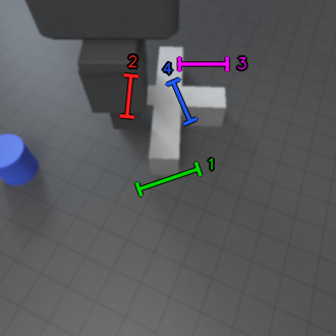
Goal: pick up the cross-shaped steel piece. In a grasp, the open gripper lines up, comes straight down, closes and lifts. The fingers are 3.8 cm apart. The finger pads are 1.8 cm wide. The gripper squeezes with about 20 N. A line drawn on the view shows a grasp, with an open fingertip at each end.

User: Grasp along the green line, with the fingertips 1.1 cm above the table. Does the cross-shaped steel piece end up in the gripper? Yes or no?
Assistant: No
